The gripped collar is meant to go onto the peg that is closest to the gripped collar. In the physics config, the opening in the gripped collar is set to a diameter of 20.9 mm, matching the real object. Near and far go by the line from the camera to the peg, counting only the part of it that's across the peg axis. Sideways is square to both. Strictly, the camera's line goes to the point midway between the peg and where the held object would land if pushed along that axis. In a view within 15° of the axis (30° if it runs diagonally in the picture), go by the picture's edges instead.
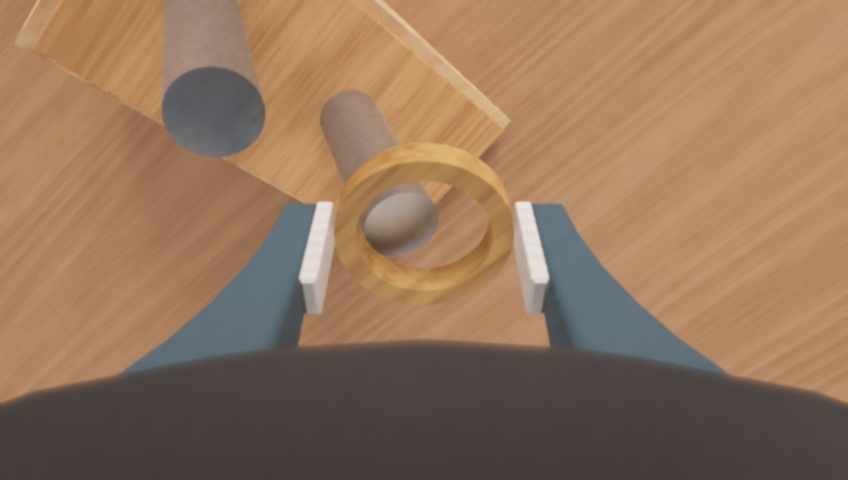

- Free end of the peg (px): [402, 225]
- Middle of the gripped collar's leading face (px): [424, 217]
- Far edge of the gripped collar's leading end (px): [451, 278]
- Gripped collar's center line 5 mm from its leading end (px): [424, 236]
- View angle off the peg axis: 39.8 degrees
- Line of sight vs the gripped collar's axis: 35.4 degrees
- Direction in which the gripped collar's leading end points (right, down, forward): [0.00, -0.61, 0.79]
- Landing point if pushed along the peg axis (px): [416, 203]
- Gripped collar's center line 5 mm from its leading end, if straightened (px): [434, 236]
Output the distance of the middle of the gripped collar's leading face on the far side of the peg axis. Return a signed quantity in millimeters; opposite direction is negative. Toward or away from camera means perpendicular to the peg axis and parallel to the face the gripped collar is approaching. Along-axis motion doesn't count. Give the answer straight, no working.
-2.9
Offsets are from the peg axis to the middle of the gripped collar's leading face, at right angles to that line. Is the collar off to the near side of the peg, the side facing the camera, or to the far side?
near
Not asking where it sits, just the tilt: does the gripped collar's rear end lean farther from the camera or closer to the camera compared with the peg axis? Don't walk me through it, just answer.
Closer
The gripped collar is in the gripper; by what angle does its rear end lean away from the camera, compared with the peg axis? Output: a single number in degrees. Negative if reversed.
-7.6
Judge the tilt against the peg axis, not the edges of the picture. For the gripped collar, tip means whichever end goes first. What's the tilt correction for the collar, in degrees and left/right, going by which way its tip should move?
16.3° left
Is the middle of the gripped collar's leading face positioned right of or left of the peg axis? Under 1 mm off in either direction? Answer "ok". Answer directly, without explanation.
Right
